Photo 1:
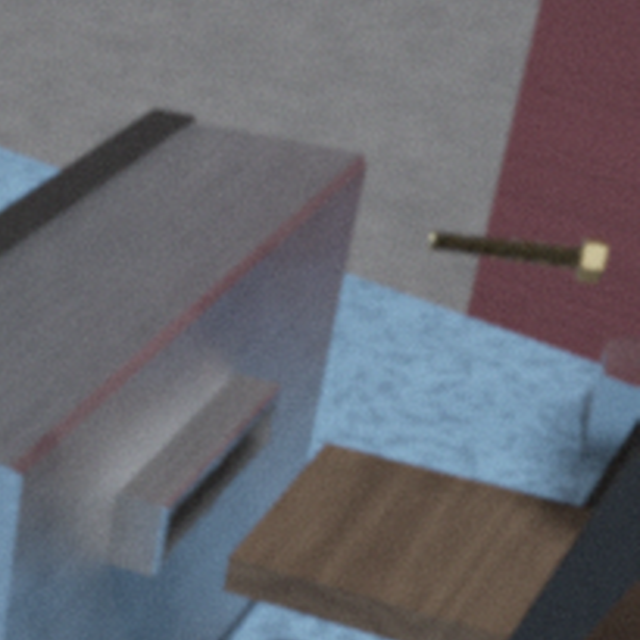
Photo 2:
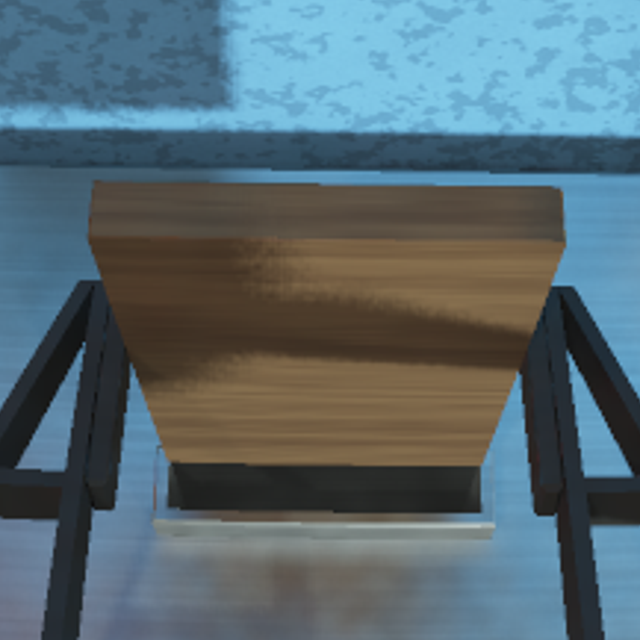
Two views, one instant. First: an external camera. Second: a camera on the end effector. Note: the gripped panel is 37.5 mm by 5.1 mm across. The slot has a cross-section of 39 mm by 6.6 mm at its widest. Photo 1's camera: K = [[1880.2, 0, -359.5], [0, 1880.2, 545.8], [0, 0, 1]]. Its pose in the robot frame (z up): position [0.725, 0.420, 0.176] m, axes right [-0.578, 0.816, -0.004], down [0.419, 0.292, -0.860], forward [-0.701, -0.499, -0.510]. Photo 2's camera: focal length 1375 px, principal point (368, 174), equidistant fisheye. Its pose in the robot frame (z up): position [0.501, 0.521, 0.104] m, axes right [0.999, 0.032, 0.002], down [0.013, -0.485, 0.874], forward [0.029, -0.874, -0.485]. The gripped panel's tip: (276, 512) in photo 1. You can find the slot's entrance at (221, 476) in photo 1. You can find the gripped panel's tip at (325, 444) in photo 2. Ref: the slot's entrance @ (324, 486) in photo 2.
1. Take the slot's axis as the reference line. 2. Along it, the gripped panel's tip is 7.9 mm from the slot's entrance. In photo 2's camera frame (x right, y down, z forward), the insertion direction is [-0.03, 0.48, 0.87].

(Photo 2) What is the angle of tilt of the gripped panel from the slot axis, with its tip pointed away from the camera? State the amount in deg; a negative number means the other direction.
0.8
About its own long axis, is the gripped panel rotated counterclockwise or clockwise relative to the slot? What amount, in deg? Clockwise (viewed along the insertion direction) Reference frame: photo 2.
0.0 degrees
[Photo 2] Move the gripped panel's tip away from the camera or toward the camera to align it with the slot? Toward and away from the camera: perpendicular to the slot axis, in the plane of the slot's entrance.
Toward
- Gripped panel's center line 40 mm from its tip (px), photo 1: (601, 601)
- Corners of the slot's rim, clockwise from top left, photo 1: (276, 400), (268, 442), (162, 559), (169, 514)
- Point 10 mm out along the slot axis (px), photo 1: (296, 497)
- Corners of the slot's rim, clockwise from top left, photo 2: (169, 458), (480, 461), (481, 512), (166, 509)
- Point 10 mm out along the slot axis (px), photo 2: (324, 463)
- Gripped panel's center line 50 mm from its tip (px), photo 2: (326, 275)
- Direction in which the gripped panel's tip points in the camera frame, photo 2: [-0.03, 0.47, 0.88]
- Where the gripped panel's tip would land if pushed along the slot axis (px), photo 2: (324, 464)
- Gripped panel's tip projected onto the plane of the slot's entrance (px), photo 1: (218, 495)
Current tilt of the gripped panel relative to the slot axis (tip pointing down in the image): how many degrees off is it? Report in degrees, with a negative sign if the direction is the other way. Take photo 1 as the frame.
0.7
